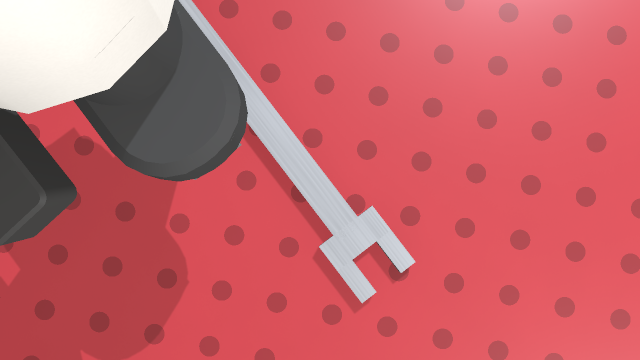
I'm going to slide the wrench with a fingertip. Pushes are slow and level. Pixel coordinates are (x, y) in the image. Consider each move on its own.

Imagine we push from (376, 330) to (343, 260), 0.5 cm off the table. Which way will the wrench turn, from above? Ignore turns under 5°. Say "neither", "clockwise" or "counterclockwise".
neither

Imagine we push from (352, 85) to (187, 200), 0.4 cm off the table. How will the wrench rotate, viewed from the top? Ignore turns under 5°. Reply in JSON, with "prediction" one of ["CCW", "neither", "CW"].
{"prediction": "CCW"}

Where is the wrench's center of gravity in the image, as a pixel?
(287, 150)

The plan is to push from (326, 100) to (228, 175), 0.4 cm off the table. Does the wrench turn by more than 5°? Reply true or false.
true

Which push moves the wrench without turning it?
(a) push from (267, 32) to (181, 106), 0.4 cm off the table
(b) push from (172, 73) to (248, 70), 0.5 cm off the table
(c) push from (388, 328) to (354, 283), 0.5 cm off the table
(c)

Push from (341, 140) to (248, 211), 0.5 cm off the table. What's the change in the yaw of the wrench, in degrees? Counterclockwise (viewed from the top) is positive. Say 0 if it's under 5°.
-25

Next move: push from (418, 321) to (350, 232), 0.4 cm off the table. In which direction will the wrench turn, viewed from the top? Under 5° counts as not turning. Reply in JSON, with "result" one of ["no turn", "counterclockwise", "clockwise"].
{"result": "no turn"}

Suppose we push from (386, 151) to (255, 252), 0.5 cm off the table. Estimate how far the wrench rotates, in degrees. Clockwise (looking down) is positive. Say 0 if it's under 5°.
31

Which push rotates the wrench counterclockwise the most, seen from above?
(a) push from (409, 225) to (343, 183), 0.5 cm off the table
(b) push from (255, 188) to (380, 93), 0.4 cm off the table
(b)
